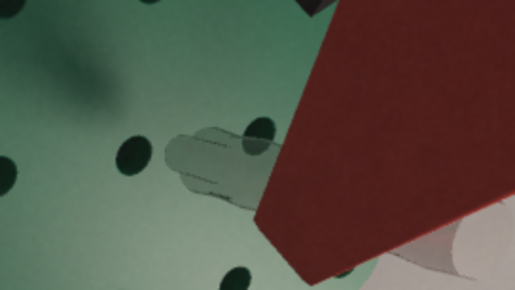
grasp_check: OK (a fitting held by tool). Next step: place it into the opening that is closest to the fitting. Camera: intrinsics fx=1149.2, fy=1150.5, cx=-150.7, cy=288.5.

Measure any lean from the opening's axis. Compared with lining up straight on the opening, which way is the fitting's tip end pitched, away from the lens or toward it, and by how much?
Away from the lens, 3°
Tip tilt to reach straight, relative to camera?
3° toward the camera.
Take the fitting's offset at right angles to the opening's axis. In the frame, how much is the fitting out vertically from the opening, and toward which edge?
3.8 mm, toward the top edge
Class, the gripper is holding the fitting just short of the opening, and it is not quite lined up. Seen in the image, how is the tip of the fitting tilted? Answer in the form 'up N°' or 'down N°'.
down 7°
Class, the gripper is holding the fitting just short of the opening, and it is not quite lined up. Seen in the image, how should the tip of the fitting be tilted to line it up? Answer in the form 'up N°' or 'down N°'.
up 7°
